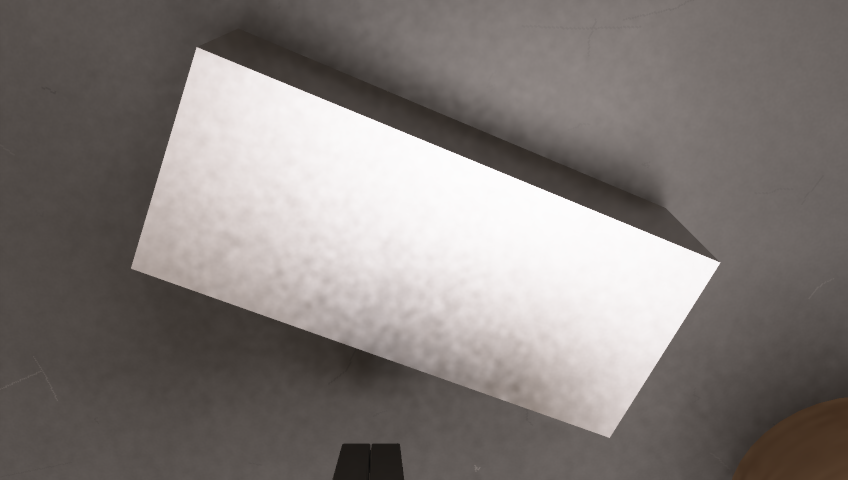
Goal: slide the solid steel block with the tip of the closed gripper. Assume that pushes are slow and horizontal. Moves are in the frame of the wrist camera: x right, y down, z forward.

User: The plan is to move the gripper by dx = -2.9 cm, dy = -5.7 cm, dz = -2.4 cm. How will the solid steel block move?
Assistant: It slides, and turns clockwise by about 15° (seen from above).
